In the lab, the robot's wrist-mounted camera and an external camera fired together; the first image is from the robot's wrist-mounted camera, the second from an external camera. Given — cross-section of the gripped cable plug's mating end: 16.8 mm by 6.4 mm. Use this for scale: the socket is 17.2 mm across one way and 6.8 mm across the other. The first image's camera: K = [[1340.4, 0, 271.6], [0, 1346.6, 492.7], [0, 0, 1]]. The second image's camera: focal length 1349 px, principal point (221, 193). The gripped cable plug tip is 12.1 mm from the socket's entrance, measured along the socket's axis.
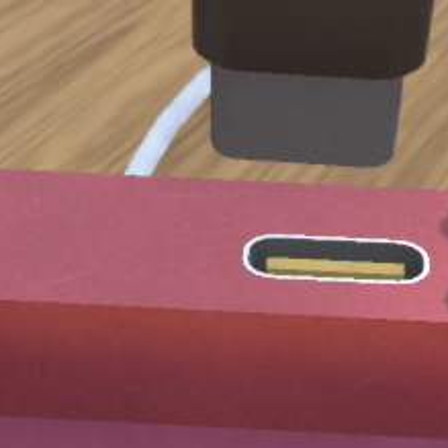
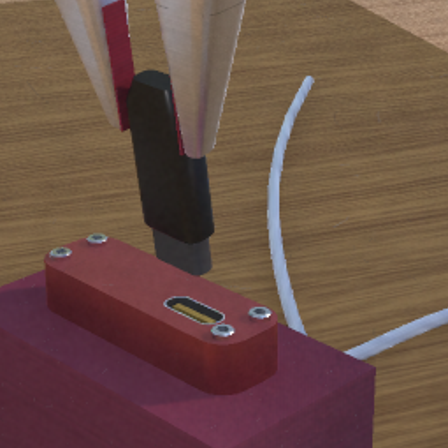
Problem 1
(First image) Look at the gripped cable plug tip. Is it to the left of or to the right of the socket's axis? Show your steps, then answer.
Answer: Tip at (302, 143), socket at (335, 259)
Gap along the axis ≈ 12.1 mm
Pushed straight in, it lands at (297, 255)
Its miss has a component of 38.2 px to the left
Scale that way ≈ 10.23 px/mm
Offset = 38.2 / 10.23 = 3.7 mm
=> Left
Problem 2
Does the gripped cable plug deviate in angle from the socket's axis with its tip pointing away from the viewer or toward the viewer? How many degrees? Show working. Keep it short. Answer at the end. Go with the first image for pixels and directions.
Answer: If it were straight, the gripped cable plug would be seen about 62° from end-on
It's seen about 53° from end-on
Its back end leans 62 - 53 = 9° toward the viewer, so its tip points away from the viewer
=> Away, 9°
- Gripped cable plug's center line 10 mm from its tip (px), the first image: (309, 47)
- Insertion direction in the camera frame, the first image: [-0.02, 0.74, 0.68]
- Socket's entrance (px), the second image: (194, 310)
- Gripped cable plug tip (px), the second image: (183, 261)
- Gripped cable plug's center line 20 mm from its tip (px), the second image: (174, 192)
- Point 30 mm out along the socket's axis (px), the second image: (192, 199)
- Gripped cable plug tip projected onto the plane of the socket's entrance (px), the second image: (184, 305)
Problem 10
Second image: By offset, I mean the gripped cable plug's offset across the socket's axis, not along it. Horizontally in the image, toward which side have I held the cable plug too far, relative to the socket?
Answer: The left.
